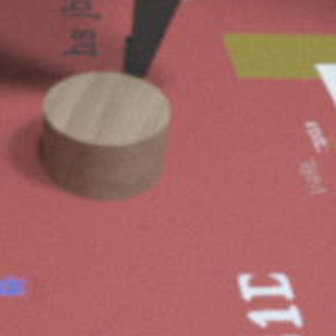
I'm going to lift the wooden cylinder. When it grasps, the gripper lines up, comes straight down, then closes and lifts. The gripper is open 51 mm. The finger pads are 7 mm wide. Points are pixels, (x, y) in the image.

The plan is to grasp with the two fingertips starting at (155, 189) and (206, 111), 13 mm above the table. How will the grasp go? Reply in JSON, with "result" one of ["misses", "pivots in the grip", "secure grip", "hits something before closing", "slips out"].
{"result": "misses"}
